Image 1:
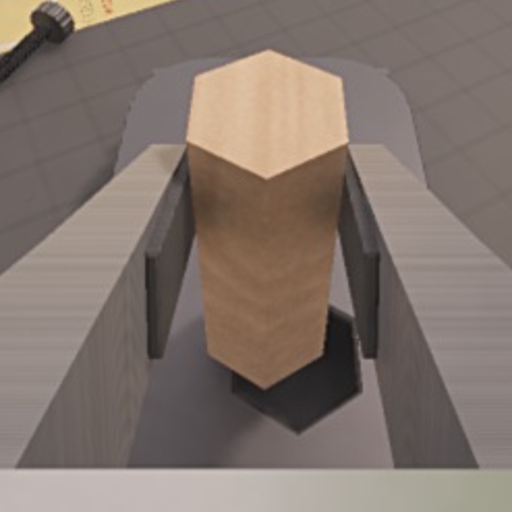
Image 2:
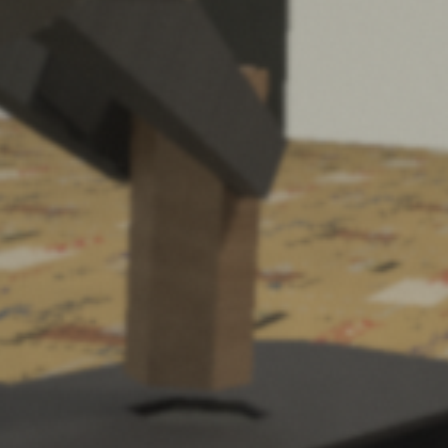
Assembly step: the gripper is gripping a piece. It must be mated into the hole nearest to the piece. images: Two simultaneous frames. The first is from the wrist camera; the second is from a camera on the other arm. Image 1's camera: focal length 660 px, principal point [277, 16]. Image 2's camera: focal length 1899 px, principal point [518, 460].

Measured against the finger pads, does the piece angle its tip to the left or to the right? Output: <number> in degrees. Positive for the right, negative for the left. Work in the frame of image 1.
-1
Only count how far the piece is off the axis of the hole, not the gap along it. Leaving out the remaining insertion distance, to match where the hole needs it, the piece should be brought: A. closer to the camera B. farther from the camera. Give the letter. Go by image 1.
A
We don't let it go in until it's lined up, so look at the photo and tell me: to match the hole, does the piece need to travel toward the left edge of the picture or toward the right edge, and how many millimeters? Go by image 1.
Toward the right edge, 5.6 mm
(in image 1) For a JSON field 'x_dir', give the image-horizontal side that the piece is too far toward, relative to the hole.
left
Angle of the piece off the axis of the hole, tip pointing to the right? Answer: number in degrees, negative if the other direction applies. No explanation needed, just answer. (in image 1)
-1
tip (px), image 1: [265, 322]
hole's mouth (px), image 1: [296, 354]
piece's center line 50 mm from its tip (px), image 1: [267, 135]
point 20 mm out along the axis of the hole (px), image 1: [298, 297]
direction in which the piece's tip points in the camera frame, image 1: [-0.02, 0.79, 0.61]
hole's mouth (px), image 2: [199, 411]
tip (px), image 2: [187, 378]
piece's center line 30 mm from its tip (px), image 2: [194, 212]
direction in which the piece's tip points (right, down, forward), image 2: [-0.08, 0.97, 0.22]
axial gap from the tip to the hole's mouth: 4.7 mm
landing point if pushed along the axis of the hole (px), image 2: [186, 403]
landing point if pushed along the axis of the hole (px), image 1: [265, 334]
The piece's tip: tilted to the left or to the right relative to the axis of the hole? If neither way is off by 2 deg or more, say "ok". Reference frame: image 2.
ok
